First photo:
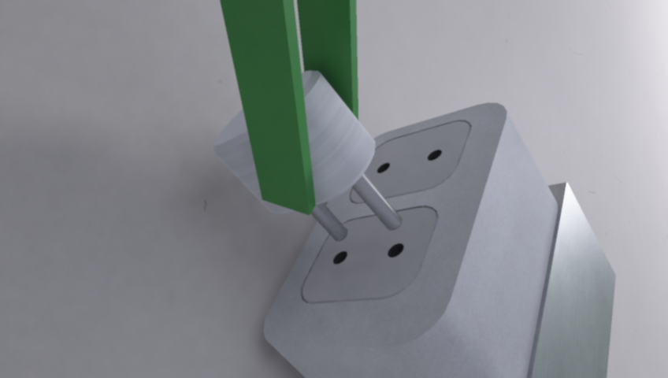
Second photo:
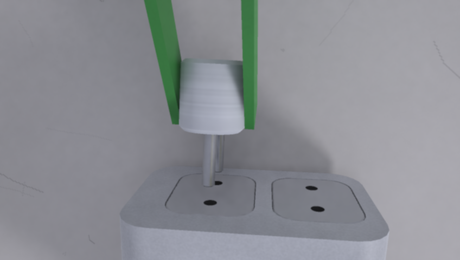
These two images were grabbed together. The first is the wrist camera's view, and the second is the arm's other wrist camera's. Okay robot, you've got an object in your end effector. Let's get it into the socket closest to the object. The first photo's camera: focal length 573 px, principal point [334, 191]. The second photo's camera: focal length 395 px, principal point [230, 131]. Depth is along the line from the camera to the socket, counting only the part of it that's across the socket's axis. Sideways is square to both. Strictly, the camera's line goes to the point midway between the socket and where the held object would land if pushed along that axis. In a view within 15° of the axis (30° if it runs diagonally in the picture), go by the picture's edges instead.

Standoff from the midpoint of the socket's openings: 7.8 mm
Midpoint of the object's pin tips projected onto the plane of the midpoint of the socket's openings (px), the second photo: [212, 198]
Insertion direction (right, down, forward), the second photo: [-0.02, 0.97, 0.24]
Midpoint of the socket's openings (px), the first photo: [366, 254]
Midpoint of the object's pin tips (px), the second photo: [213, 178]
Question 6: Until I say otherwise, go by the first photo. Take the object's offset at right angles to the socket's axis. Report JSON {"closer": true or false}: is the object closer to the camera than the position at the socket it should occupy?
{"closer": true}
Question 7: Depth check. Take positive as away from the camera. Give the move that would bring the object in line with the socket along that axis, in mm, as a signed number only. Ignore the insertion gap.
+3.8
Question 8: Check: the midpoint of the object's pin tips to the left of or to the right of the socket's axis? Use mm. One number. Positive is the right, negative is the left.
4.0
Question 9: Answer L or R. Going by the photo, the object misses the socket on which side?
R
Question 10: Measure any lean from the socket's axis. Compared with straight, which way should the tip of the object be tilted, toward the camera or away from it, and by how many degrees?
Away from the camera, 4°
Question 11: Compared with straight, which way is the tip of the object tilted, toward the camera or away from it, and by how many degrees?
Toward the camera, 4°
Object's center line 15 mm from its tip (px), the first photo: [332, 190]
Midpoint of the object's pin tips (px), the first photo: [368, 231]
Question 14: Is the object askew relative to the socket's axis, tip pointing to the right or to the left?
Right
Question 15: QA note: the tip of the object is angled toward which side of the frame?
Right
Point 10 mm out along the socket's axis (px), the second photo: [214, 167]
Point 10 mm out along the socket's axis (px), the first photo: [346, 229]
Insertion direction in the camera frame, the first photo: [0.55, 0.70, 0.45]
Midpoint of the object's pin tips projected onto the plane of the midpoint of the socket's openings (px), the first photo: [383, 250]
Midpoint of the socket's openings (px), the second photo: [213, 192]
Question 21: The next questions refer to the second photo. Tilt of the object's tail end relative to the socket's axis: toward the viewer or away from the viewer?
Away
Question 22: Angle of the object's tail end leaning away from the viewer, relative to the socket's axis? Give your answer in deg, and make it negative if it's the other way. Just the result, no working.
5
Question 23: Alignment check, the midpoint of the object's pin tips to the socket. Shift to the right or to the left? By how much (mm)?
Right, 0.3 mm
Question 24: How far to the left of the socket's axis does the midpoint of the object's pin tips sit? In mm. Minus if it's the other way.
0.3
